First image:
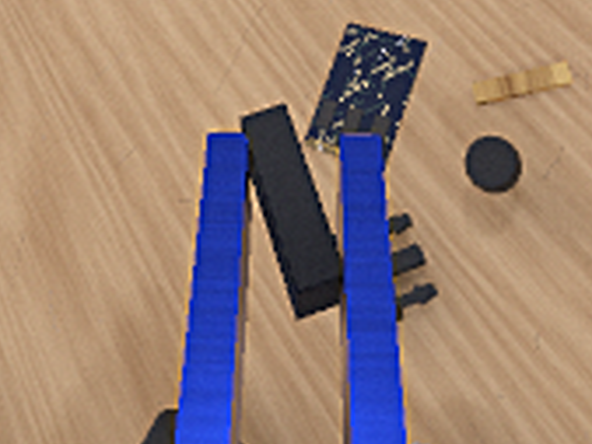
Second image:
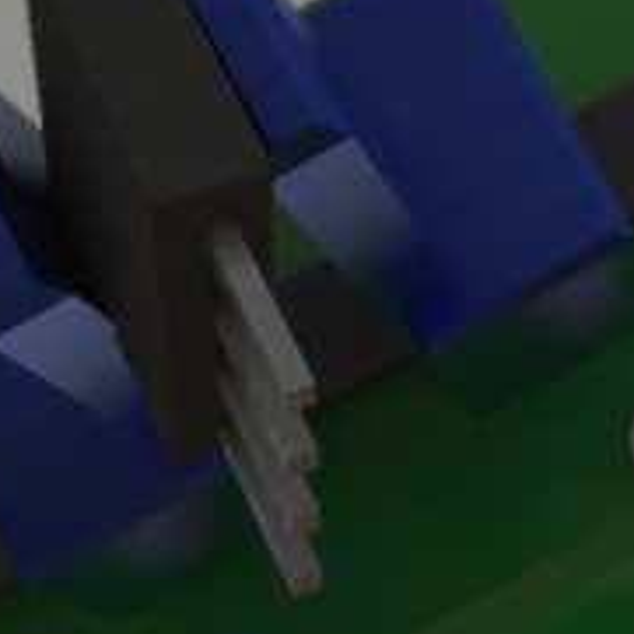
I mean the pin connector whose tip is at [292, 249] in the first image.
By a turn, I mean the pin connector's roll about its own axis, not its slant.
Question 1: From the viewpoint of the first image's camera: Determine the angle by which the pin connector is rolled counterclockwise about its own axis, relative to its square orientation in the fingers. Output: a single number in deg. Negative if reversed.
20
